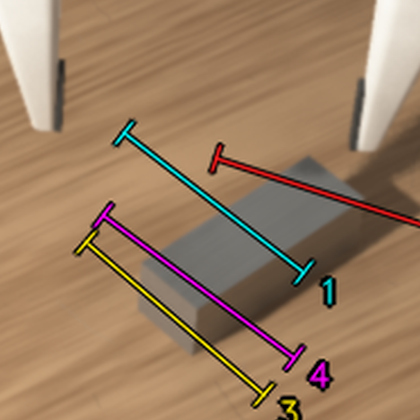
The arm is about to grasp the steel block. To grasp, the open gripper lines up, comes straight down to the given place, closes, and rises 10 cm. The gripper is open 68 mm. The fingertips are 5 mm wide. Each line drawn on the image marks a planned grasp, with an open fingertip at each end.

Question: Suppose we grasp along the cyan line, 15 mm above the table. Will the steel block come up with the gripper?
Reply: Yes
